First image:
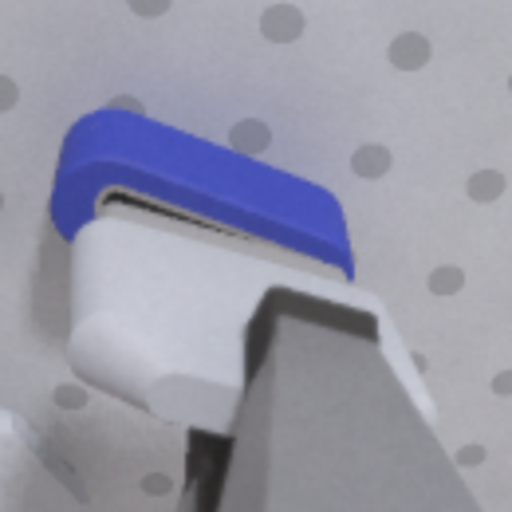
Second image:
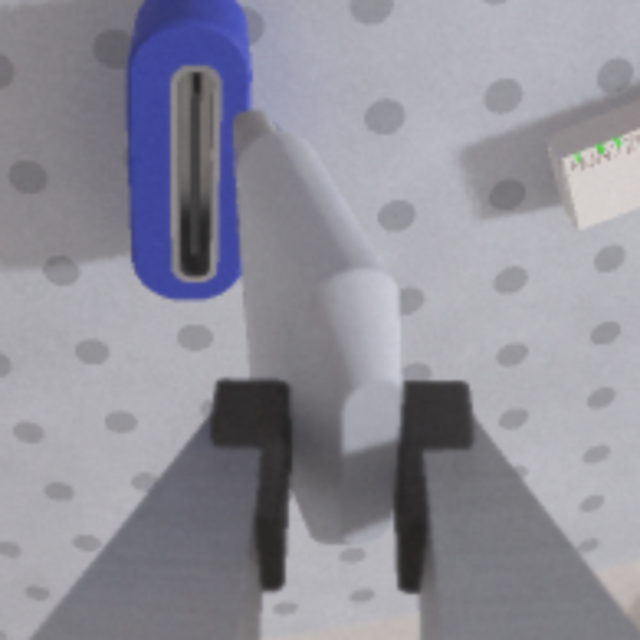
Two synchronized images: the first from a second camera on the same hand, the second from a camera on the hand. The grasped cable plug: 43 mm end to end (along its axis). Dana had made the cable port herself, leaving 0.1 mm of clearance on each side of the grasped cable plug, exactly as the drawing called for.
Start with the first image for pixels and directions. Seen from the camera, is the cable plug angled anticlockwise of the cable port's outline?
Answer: Yes

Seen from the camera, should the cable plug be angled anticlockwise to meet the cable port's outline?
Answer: No

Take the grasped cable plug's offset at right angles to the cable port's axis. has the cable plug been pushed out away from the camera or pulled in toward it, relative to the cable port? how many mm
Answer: pulled in toward the camera, 8.1 mm

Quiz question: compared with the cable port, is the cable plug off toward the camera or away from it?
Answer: Toward it

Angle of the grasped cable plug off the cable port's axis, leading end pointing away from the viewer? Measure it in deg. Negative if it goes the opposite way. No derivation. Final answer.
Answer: 11

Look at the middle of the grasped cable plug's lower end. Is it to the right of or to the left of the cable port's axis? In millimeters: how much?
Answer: right, 1.5 mm

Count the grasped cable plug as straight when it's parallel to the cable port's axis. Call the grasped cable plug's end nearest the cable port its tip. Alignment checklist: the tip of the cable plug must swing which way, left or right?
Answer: right

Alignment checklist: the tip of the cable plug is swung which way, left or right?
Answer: left
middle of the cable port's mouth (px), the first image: [213, 241]
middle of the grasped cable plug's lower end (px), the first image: [224, 249]
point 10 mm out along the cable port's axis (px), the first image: [214, 281]
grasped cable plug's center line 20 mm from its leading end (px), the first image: [241, 317]
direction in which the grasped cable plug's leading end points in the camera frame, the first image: [-0.14, -0.52, 0.84]
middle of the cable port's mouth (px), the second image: [194, 181]
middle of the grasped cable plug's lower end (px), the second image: [255, 225]
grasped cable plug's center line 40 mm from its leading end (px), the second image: [360, 450]
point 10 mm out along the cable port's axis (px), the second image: [194, 221]
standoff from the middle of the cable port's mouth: 13.9 mm
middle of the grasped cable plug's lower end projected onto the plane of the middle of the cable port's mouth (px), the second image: [250, 168]
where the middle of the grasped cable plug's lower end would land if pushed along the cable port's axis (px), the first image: [222, 194]
